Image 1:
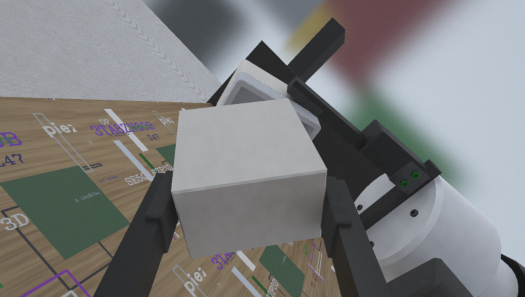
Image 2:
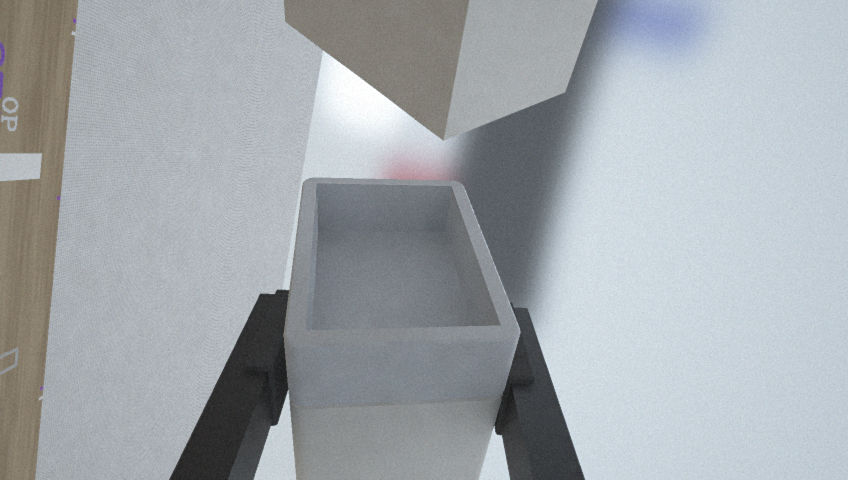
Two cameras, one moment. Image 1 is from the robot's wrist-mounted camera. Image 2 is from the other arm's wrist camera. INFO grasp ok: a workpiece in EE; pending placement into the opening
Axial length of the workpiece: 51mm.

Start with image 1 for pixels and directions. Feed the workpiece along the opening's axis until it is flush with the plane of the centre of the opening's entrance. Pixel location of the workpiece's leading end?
[241, 108]

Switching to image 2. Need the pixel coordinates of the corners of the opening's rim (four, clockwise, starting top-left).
[316, 183], [451, 186], [500, 325], [305, 330]

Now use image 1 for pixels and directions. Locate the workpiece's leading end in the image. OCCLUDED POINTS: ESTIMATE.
[237, 134]

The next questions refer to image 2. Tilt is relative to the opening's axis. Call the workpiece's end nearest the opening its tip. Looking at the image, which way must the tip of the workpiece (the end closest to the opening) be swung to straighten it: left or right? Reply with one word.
right

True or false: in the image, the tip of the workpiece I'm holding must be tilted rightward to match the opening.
True

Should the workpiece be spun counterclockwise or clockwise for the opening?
Clockwise

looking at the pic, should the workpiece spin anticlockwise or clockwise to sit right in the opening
clockwise

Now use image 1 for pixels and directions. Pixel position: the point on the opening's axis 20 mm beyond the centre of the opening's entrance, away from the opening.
[264, 148]

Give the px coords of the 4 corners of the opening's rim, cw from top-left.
[241, 86], [314, 128], [283, 169], [213, 132]

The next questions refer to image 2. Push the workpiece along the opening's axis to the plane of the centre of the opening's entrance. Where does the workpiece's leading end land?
[408, 198]

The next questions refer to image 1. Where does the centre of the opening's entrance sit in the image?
[264, 130]

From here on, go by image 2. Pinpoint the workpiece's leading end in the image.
[420, 58]

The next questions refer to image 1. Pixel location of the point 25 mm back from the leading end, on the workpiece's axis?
[244, 168]

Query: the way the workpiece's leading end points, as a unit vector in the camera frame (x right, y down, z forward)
[-0.17, -0.56, 0.81]

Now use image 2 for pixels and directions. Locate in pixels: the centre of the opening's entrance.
[393, 242]

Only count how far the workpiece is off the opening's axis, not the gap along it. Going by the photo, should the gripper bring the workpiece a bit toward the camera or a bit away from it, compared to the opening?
A bit toward the camera, 17.5 mm.

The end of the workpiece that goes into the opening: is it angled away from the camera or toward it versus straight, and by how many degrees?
Away from the camera, 10.2°

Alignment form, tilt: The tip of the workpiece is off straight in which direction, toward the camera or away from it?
The tip is off straight by 10.2° away from the camera.

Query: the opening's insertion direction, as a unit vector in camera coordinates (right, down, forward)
[-0.10, 0.81, 0.57]

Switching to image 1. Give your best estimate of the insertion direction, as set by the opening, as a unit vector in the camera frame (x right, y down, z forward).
[-0.01, -0.49, 0.87]

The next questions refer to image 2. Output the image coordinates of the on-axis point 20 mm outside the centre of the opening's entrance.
[401, 147]

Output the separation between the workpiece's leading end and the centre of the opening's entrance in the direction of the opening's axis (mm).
30.2 mm

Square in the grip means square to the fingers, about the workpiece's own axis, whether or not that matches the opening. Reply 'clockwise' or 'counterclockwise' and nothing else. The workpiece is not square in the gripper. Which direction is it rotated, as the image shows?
counterclockwise

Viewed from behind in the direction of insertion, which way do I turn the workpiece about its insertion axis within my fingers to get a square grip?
Clockwise

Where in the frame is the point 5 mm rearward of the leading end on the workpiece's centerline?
[424, 32]

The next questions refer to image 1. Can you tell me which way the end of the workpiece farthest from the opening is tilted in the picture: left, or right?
Right

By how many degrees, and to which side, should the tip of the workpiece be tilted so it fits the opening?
9.5° to the right

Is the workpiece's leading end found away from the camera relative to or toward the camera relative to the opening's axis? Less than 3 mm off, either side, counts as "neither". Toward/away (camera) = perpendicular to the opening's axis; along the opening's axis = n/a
toward

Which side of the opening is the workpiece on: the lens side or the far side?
the lens side

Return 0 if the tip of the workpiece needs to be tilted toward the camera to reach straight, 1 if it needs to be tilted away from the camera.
1
